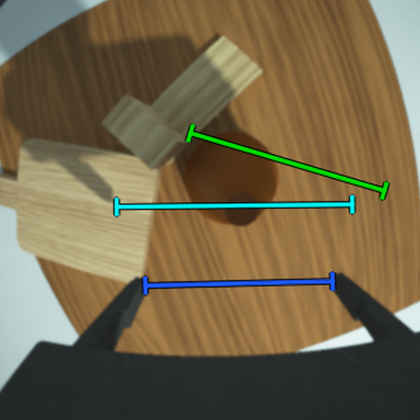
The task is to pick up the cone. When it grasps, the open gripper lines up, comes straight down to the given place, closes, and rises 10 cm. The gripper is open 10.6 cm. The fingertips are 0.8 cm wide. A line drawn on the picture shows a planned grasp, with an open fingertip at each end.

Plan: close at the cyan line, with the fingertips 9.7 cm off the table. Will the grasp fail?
No
